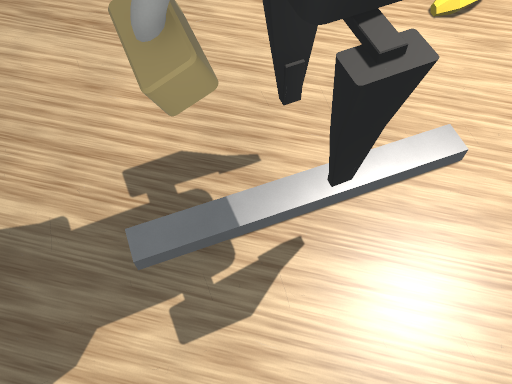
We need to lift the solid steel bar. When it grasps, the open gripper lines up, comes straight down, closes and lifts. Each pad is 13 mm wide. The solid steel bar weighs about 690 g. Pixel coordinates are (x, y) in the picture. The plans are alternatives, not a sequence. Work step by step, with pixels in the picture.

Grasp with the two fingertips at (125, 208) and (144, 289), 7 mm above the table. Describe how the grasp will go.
Way in: clear.
The fingers overlap it by 8 mm from their tips.
Width at the pads: 24 mm
Once gripped, the pads press on it head-on.
Weight: about 690 g
Center of mass: (303, 192), 122 mm horizontally from the middle of where it's gripped
That's more twist than the pads can resist.
Answer: It swings in the fingers, since they grip too far from its center of mass.

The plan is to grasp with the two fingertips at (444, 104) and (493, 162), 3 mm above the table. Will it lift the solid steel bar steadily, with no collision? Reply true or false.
Way in: clear.
Between the pads: nothing. They close 10 mm to the side of it.
Answer: false

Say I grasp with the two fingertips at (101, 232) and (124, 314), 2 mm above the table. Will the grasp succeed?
Way in: clear.
Between the pads: nothing. They close 9 mm to the side of it.
Answer: No.
